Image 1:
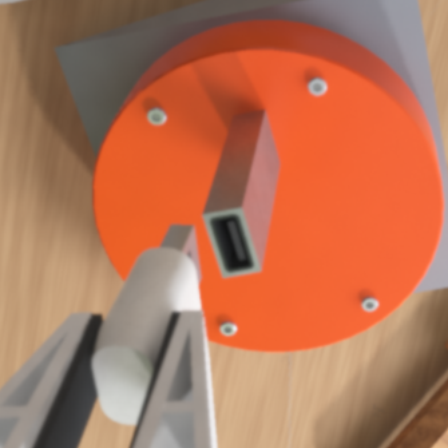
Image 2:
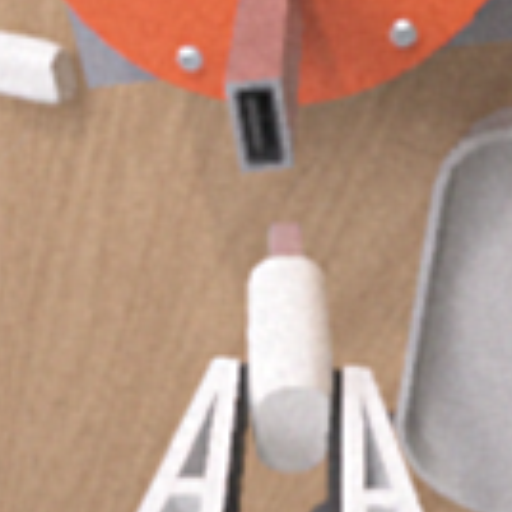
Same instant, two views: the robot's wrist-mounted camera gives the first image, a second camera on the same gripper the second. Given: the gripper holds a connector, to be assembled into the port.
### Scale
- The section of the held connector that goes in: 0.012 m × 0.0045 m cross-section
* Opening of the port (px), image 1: [232, 243]
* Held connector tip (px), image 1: [186, 251]
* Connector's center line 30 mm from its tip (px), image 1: [139, 355]
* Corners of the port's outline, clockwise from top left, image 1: [212, 220], [235, 216], [251, 266], [228, 269]
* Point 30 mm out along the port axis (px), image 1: [211, 331]
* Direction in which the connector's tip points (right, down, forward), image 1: [0.03, -0.47, 0.88]
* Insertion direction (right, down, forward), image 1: [-0.04, -0.46, 0.89]
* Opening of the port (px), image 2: [259, 126]
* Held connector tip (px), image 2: [284, 255]
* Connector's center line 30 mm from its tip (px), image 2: [290, 391]
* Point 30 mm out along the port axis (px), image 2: [246, 237]
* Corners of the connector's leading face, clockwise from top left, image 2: [270, 222], [301, 222], [297, 287], [268, 287]
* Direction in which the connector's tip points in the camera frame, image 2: [0.00, -0.65, 0.76]
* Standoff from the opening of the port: 19.4 mm
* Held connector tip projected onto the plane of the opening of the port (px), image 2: [289, 185]
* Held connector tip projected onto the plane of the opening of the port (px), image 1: [202, 200]
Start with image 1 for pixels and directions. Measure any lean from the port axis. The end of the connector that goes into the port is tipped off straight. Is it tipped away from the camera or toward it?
toward
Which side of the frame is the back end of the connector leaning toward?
Left
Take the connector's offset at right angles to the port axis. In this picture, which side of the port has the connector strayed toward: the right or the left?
It has strayed toward the left.
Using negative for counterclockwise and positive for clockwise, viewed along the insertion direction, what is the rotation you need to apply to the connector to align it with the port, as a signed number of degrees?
-10°
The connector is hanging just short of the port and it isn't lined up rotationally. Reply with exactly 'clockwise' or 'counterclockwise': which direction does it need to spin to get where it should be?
counterclockwise
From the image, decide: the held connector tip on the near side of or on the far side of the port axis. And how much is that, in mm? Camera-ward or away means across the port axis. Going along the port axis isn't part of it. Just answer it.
Near side, 8.2 mm
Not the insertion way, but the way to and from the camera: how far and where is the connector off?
8.2 mm too close to the camera
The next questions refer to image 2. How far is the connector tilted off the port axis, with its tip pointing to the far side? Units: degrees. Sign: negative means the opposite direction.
1
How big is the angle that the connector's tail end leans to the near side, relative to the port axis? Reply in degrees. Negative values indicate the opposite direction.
1
